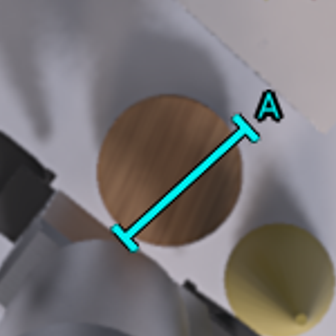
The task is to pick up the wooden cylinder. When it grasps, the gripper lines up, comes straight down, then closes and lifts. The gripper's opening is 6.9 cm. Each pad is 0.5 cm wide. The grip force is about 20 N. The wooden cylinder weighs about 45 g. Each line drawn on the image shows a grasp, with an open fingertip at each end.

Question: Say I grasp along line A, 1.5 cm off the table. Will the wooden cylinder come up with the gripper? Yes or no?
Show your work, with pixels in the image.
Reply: Open fingertips: [124, 238] and [245, 128]
Way in: clear.
The fingers overlap it by 1.1 cm from their tips.
Width at the pads: 5.8 cm
Once gripped, the pads press on it about 10° from head-on.
Weight: about 45 g
Center of mass: [169, 167], 0.9 cm horizontally from the middle of where it's gripped
The pads can hold that.
Answer: Yes
